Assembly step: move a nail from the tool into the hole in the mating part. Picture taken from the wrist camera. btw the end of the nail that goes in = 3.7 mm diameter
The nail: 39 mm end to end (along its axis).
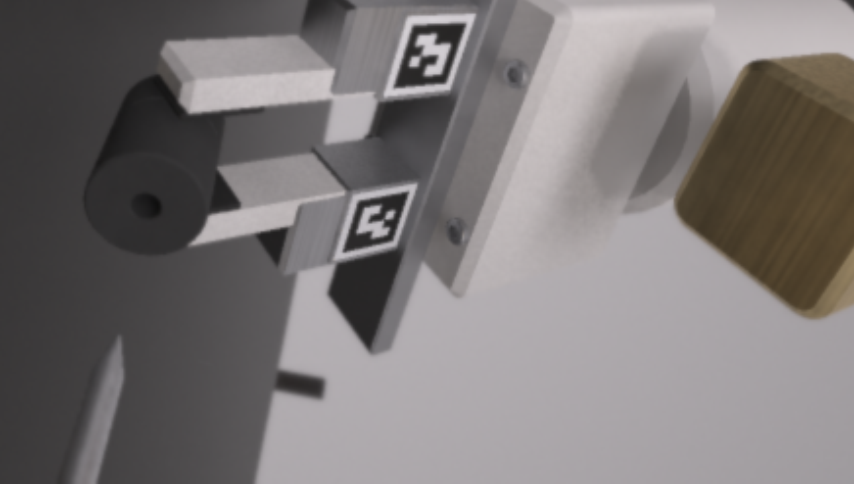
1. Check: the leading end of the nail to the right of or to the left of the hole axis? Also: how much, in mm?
1 mm right
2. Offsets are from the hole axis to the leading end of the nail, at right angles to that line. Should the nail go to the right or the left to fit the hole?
It should go to the left.
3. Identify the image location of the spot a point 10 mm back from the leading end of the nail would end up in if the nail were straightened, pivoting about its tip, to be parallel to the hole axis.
(97, 410)
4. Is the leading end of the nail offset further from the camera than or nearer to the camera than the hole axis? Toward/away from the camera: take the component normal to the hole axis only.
further
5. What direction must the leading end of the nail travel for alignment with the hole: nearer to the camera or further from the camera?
nearer
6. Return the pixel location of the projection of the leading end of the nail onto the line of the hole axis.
(115, 305)
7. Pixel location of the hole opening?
(145, 207)
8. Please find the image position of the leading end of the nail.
(118, 336)
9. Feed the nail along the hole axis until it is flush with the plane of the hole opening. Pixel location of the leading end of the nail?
(147, 235)
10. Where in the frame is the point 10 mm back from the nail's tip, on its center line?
(97, 410)
